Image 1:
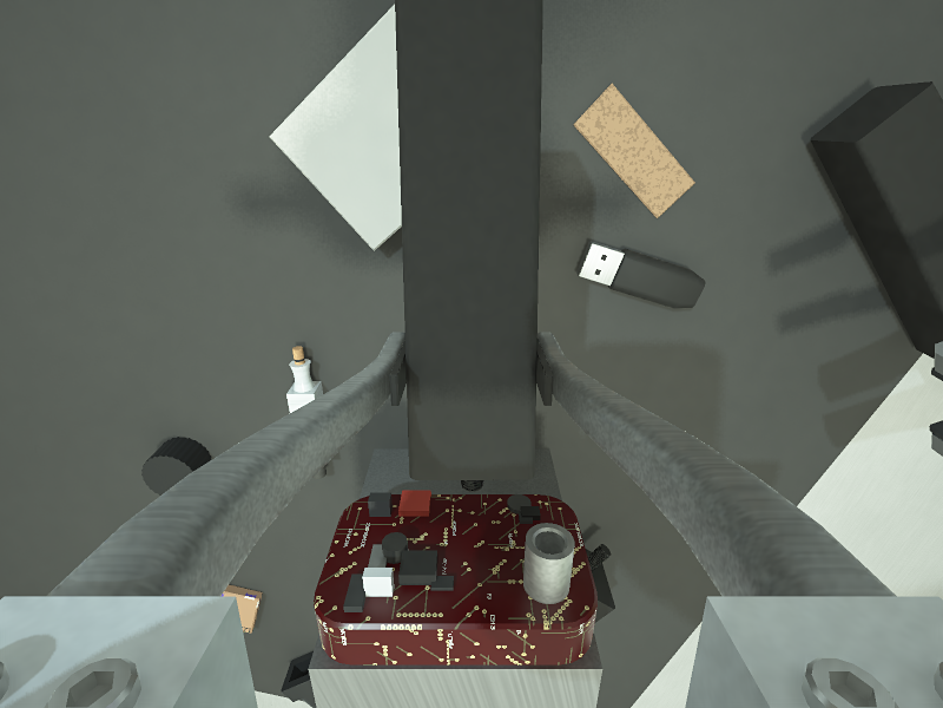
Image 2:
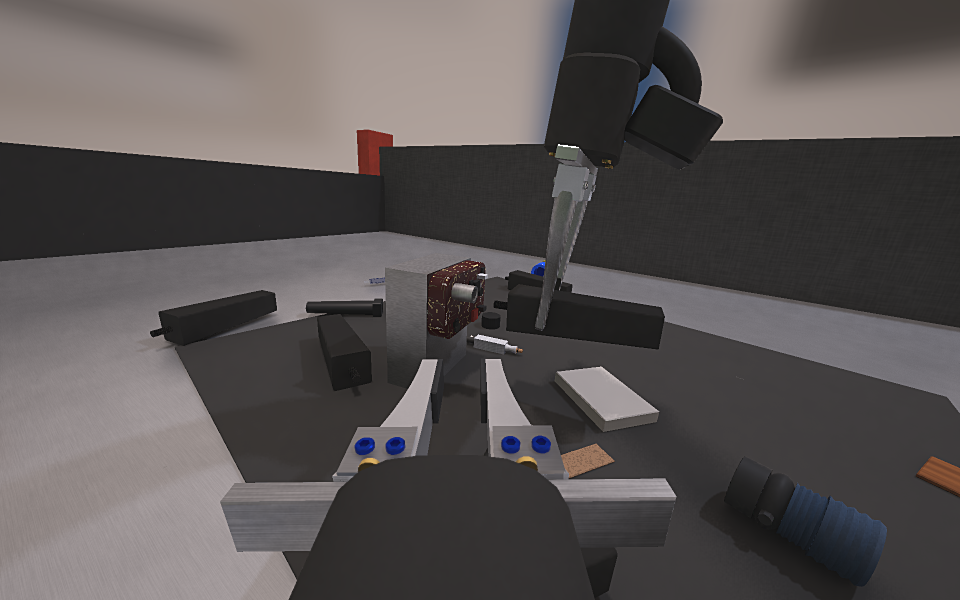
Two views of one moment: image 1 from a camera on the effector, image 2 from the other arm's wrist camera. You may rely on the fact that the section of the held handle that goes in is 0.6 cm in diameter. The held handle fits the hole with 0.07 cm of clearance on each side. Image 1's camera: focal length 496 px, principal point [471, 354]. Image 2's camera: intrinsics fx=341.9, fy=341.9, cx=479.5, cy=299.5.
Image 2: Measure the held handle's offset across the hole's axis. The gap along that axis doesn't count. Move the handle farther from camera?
No

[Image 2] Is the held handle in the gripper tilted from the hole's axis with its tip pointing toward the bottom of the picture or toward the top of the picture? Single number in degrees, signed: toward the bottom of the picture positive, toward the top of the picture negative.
2

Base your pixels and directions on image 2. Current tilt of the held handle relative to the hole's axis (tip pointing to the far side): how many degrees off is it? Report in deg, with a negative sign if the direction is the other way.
0

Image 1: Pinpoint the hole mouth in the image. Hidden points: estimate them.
[550, 540]

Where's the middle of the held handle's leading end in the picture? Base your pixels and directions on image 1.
[472, 484]

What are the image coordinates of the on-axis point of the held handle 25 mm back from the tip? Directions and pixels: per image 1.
[471, 402]

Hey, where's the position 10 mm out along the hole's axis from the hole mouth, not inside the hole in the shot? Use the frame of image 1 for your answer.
[552, 509]

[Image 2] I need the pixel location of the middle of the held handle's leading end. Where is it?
[494, 304]

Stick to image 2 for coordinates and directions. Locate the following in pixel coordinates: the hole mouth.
[474, 294]

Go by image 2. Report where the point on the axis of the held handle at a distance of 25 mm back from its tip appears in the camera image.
[527, 308]

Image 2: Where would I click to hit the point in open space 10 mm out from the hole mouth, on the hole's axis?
[488, 297]

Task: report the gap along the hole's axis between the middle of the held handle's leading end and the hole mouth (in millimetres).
8

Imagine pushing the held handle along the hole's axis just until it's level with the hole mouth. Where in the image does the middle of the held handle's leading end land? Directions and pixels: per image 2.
[484, 302]

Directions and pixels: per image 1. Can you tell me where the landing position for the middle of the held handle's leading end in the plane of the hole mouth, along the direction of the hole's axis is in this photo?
[472, 509]
